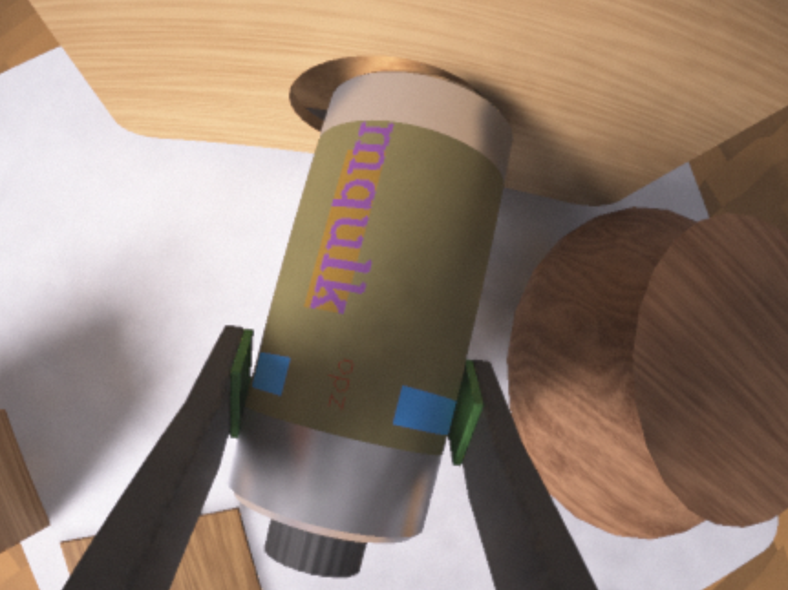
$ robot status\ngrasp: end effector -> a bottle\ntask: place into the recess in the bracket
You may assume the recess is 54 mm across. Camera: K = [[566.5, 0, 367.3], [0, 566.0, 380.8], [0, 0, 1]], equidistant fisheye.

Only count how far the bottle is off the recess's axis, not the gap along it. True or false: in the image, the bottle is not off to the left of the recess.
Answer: True

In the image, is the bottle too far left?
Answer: No

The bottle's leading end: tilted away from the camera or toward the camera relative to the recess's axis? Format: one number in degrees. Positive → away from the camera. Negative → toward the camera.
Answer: 1

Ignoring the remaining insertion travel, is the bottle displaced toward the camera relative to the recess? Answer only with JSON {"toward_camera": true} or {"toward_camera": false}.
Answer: {"toward_camera": true}

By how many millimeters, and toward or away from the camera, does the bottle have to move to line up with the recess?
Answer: 5.4 mm away from the camera.

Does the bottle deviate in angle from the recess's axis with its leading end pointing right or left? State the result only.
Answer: Right

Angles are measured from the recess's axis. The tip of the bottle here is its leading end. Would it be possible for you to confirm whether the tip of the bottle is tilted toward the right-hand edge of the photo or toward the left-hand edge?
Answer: It is tilted toward the right-hand edge.
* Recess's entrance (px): (389,111)
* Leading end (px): (422,118)
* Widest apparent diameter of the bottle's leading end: 169 px
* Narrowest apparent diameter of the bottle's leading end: 79 px
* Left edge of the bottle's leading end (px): (341,100)
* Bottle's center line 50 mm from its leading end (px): (375,303)
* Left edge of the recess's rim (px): (289,101)
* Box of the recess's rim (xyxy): [289, 55, 491, 153]
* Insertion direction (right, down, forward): [0.13, -0.99, 0.02]
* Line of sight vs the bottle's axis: 61°
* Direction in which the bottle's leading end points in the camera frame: [0.24, -0.97, 0.03]
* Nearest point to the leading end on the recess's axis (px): (388,123)
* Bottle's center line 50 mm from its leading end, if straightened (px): (399,308)
